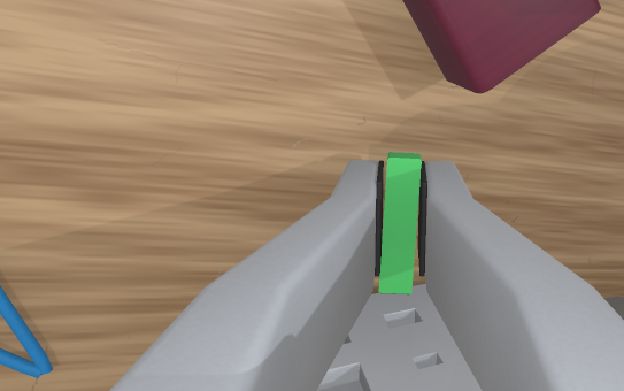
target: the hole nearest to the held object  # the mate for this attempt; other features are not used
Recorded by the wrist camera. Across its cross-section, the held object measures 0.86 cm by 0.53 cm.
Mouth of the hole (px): (403, 318)
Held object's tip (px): (395, 289)
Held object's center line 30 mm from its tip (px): (402, 181)
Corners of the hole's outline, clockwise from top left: (383, 315), (415, 308), (423, 320), (390, 328)
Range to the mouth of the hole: 16.1 cm
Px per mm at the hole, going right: 3.7
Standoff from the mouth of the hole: 8.2 mm
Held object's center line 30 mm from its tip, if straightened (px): (397, 181)
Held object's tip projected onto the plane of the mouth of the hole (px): (394, 318)
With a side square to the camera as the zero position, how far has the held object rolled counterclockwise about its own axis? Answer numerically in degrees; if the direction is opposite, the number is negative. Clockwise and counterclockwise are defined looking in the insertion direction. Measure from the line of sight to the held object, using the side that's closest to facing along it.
2
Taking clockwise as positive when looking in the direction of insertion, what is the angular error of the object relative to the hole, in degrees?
19°
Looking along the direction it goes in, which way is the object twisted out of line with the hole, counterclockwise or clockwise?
It's twisted 19° clockwise out of line.
